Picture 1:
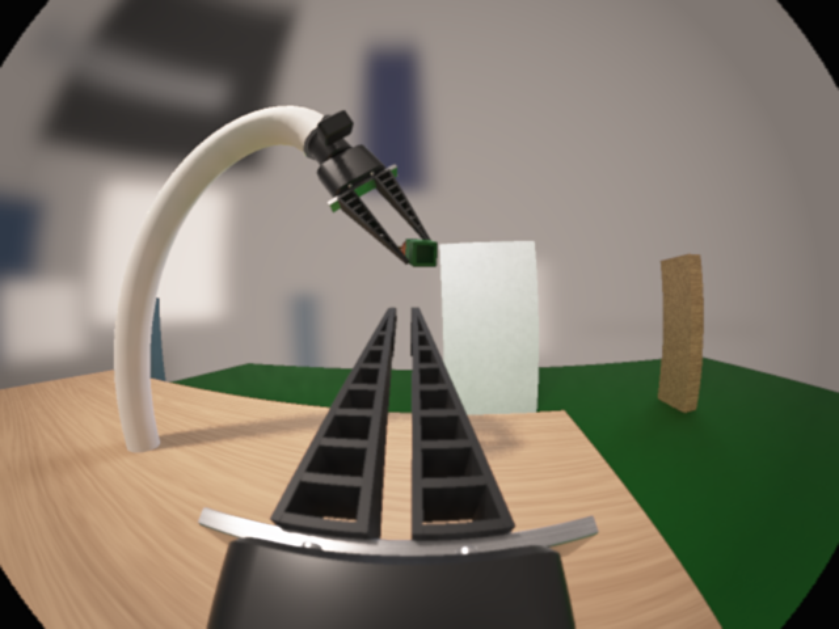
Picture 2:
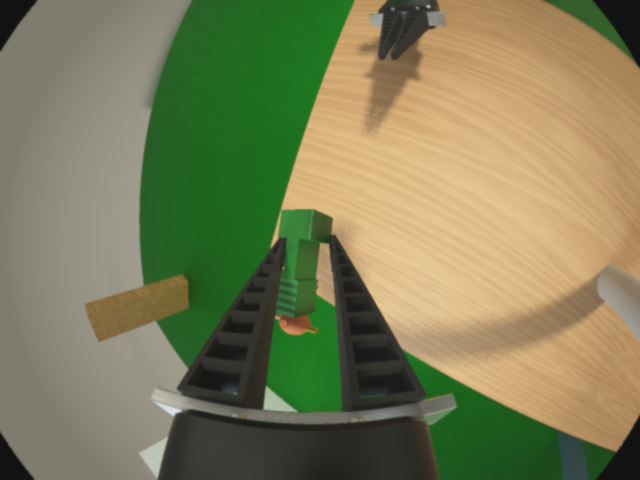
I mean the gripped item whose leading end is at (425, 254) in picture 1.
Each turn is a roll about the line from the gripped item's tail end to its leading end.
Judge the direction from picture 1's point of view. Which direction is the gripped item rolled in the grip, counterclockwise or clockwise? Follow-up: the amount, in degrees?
32° clockwise
